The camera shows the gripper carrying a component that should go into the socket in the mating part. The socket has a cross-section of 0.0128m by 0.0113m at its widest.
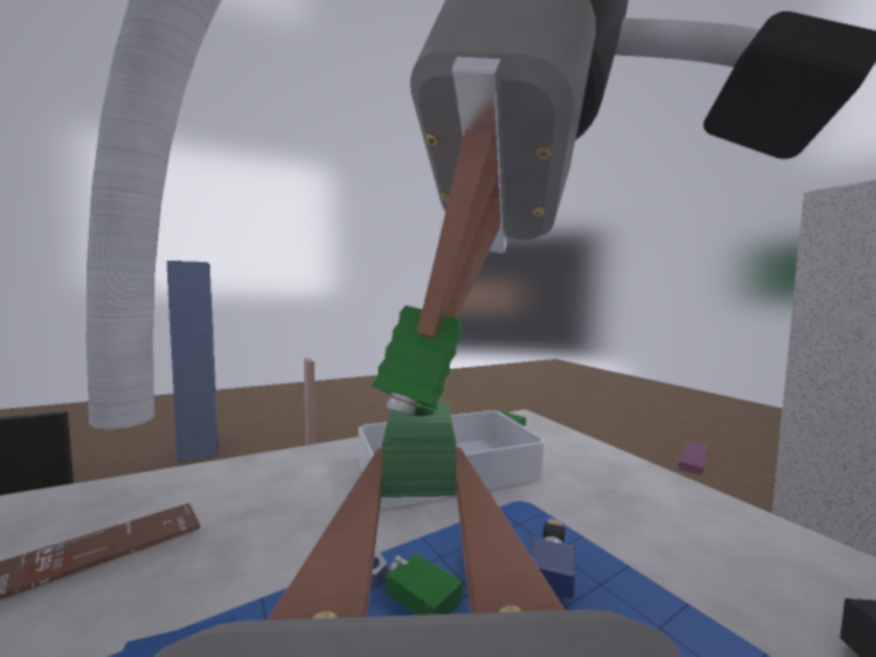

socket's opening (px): [419, 411]
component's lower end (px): [399, 412]
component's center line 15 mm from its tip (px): [414, 371]
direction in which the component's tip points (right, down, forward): [-0.32, 0.91, -0.27]
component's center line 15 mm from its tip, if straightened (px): [399, 369]
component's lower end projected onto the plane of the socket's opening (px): [399, 422]

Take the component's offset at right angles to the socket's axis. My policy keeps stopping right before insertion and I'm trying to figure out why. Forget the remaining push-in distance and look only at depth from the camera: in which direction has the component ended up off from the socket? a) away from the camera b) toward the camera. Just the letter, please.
b

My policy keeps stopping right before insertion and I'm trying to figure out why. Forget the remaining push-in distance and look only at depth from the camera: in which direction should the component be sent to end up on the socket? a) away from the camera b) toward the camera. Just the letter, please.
a

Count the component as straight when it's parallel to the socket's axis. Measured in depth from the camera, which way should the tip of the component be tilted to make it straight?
Away from the camera

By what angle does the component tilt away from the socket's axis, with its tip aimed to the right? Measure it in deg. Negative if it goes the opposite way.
-19.9

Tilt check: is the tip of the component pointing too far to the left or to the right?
left

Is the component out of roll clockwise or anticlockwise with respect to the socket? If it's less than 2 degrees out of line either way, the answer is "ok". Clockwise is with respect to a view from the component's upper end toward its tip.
clockwise

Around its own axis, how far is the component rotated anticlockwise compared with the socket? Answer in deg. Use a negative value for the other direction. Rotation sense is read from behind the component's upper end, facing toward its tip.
-17.7
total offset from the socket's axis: 14.5 mm
